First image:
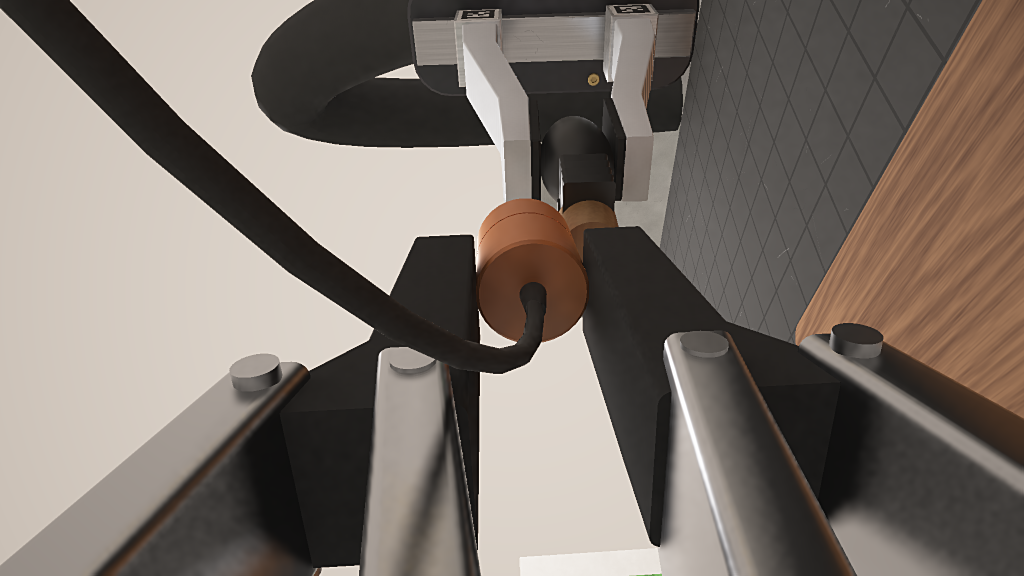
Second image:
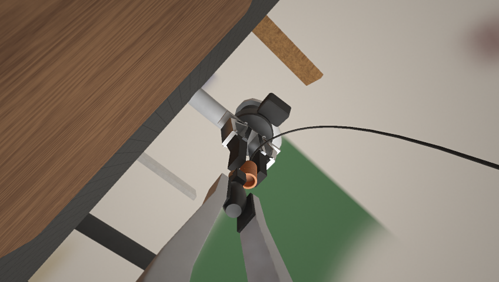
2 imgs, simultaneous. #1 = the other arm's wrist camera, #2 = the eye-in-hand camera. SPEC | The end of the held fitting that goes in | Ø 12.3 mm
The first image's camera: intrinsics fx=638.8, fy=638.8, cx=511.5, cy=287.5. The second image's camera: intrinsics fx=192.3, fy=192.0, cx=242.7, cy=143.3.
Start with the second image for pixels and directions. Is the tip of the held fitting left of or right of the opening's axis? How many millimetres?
Left, 12.4 mm

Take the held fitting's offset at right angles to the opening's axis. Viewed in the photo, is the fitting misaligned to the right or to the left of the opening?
Left

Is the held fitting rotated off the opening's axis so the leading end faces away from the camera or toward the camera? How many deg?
Away, 12°

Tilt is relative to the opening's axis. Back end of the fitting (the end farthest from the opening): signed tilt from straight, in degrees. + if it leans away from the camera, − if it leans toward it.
-12°

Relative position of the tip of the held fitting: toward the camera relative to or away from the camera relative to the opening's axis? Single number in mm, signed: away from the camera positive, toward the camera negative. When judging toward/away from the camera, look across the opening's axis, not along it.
-5.4

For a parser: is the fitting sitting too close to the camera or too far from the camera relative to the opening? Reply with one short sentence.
It is too close to the camera.
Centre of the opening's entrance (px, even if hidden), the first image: x=524, y=244
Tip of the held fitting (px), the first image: x=591, y=247
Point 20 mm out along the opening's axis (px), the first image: x=518, y=214
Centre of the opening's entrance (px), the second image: x=247, y=181
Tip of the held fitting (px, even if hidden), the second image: x=234, y=175
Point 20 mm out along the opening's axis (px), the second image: x=246, y=195
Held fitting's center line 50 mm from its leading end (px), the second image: x=233, y=205
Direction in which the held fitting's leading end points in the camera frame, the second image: [-0.03, -0.24, 0.97]
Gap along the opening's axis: 1.4 mm
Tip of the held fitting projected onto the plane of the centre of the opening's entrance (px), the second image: x=235, y=175
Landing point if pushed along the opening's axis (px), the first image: x=592, y=250
